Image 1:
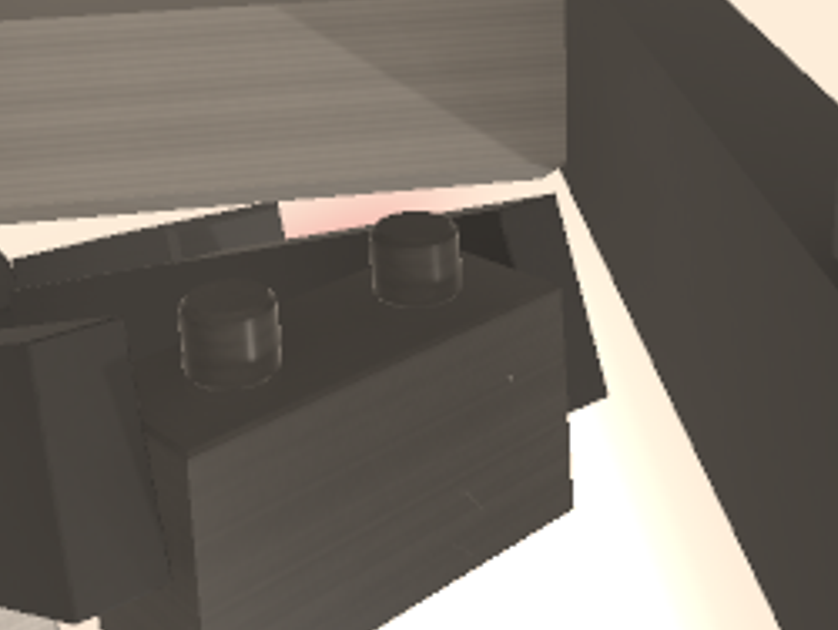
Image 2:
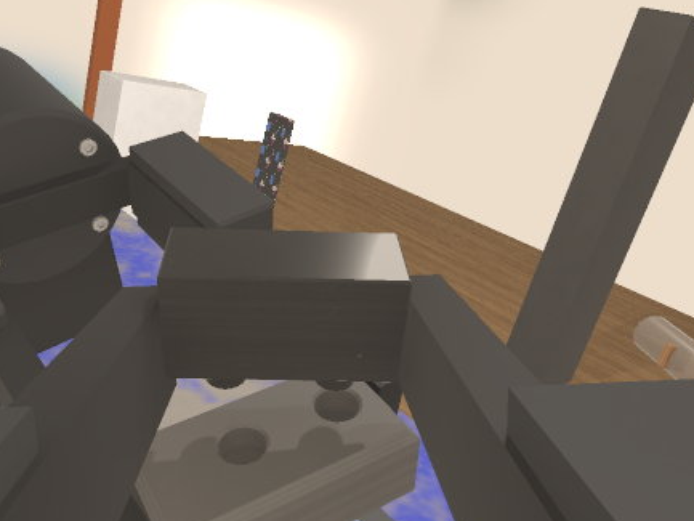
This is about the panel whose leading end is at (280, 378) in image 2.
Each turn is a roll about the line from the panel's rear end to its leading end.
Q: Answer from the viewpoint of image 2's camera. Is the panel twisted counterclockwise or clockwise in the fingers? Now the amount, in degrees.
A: 0.0 degrees
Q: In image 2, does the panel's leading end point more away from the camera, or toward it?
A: Away
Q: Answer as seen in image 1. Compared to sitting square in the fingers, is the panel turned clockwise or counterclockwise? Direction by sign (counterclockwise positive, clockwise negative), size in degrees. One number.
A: 0.0
